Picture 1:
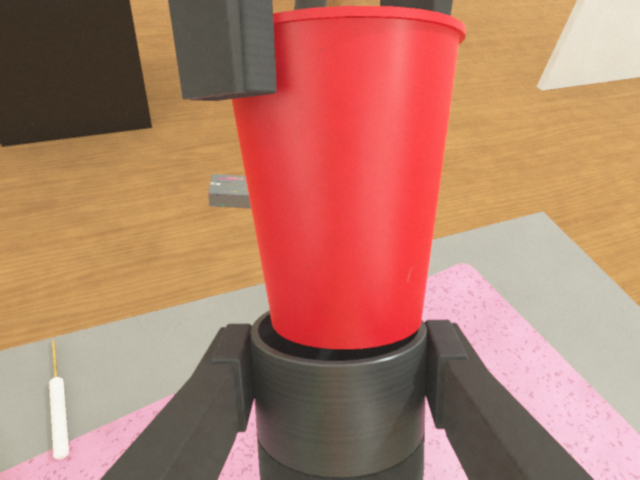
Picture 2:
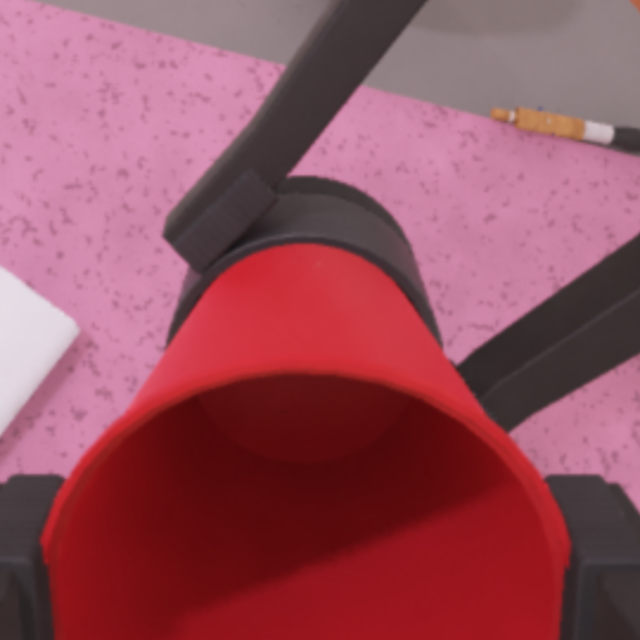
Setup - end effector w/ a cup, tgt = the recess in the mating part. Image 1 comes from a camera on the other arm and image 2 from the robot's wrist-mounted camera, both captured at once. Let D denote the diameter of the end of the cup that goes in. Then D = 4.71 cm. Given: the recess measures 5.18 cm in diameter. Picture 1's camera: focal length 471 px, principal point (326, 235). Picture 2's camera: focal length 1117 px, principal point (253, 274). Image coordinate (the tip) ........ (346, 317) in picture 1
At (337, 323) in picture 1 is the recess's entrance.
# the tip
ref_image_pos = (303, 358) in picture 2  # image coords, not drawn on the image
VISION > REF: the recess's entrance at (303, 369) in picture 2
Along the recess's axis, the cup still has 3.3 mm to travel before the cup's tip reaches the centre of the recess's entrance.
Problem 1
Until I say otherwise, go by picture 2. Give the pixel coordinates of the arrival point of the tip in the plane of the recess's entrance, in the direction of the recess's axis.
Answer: (303, 352)
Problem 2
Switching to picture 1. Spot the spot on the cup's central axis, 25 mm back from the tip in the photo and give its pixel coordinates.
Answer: (344, 240)
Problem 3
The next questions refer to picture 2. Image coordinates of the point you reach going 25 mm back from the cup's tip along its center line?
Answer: (303, 413)
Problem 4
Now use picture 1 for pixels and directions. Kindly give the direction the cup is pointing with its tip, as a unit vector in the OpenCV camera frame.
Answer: [0.03, 0.98, 0.20]
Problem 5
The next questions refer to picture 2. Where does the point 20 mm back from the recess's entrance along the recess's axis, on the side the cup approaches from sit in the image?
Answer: (304, 411)
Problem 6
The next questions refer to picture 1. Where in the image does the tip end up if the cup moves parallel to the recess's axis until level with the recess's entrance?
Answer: (346, 326)
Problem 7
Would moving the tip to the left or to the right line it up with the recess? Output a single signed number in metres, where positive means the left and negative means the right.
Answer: 0.0028
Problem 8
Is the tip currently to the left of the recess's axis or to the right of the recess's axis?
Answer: right
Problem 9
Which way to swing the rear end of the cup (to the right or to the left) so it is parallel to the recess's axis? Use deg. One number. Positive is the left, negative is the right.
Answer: -0.2
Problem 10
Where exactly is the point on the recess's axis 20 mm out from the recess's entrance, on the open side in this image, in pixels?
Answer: (336, 264)
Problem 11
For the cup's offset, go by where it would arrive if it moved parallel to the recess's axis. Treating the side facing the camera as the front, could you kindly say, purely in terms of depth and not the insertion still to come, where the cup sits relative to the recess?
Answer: In front of it
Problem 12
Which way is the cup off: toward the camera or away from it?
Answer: Toward the camera, 2.5 mm.
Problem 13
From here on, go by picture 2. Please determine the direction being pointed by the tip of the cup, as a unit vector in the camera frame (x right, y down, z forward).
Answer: [0.04, -0.31, 0.95]
